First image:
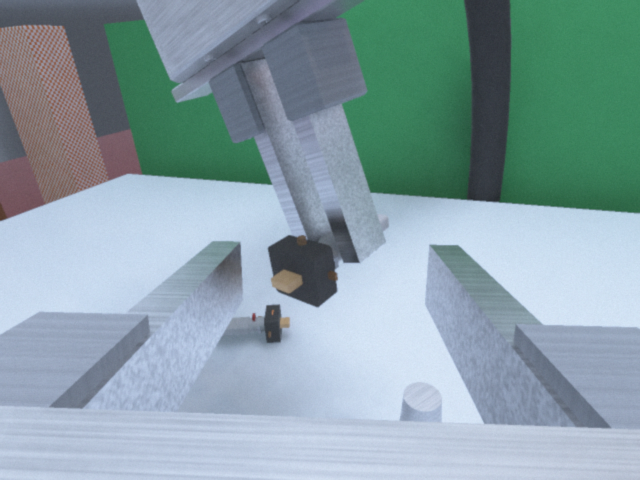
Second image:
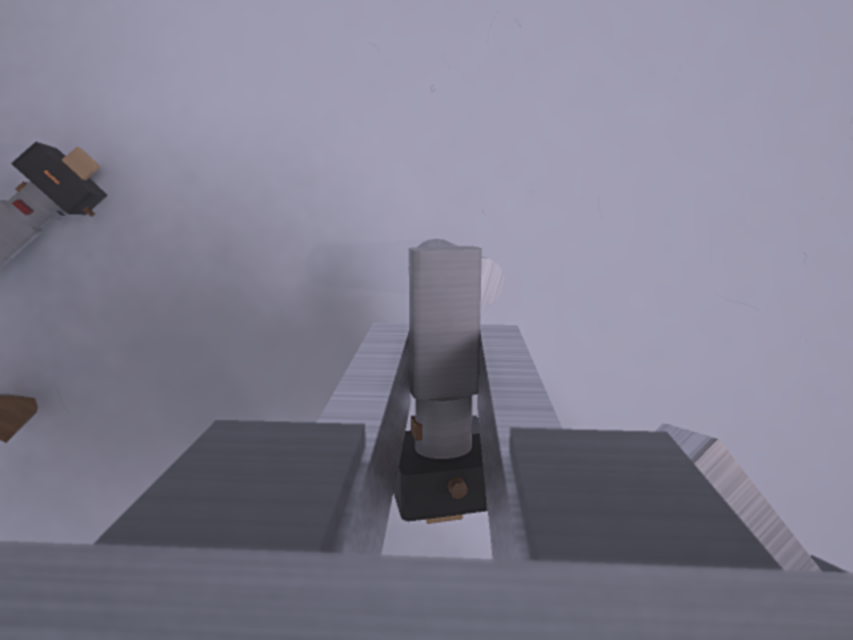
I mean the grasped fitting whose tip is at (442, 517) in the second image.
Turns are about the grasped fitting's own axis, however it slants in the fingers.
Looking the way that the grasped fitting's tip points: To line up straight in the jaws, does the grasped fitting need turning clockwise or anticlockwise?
Clockwise
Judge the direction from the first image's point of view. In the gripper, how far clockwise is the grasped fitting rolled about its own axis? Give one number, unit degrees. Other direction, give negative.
16
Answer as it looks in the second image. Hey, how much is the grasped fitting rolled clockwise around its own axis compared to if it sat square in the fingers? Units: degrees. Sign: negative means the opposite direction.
-16
